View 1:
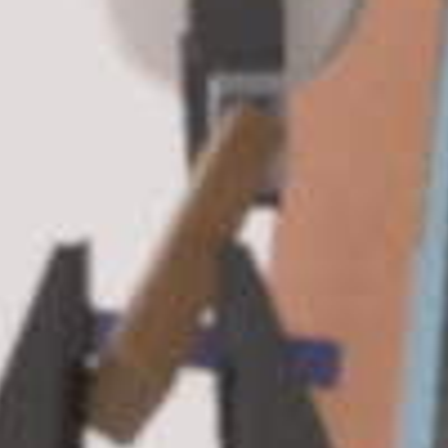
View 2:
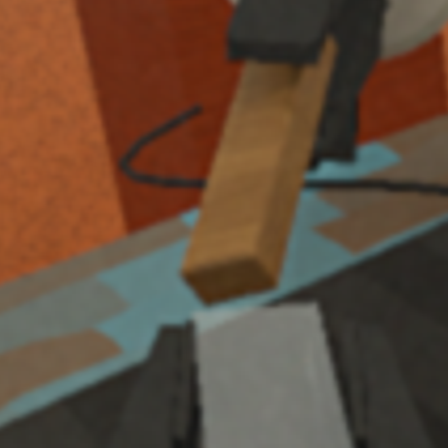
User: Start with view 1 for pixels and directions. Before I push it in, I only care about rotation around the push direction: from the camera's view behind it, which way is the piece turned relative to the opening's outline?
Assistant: Clockwise

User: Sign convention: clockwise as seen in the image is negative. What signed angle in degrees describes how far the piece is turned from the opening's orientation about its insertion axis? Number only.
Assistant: -30

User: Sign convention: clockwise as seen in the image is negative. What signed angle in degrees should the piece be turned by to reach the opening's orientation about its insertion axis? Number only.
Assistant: 30

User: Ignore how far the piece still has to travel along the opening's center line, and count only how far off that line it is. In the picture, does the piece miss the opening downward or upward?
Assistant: It misses upward in the picture.

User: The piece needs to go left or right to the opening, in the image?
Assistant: Right

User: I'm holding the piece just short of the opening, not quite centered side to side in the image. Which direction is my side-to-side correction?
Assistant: Rightward.

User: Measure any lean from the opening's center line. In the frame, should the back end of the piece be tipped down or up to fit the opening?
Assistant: up

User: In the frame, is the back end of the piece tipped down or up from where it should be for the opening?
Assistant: down

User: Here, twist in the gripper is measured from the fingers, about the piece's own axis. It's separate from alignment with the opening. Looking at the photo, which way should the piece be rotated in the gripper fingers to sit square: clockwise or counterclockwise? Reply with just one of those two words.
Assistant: counterclockwise

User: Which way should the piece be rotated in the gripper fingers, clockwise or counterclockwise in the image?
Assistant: Counterclockwise

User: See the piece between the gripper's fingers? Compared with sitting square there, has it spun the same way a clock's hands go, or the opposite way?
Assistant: It has spun the same way as a clock's hands, by 27°.

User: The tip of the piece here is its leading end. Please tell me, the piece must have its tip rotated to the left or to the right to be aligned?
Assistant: To the left.

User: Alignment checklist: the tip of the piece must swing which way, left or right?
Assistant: left

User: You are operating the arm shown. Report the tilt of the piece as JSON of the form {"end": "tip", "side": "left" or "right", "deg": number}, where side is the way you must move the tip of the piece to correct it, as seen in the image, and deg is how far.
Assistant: {"end": "tip", "side": "left", "deg": 15}
